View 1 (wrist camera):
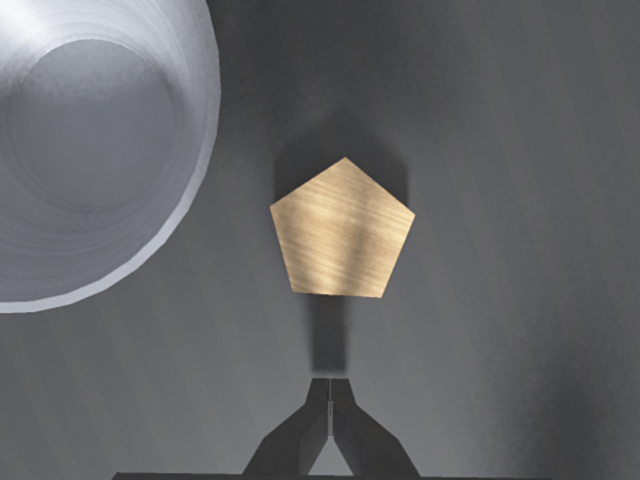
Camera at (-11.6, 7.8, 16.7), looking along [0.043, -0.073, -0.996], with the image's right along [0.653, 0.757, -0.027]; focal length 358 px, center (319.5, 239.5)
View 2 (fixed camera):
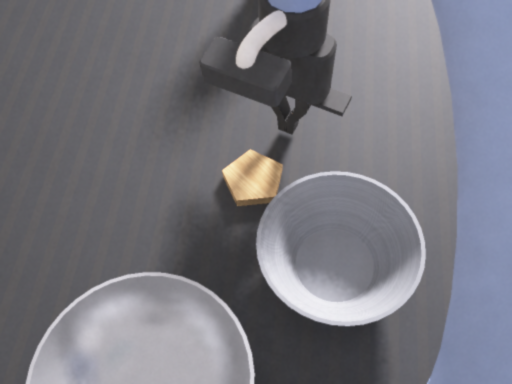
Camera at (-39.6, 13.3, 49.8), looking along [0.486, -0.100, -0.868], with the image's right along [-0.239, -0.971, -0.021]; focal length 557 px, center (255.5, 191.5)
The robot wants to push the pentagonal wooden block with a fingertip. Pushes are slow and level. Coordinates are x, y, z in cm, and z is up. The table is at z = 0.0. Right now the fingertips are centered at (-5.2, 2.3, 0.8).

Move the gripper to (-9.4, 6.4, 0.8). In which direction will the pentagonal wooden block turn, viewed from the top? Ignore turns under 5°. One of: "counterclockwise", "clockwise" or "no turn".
no turn
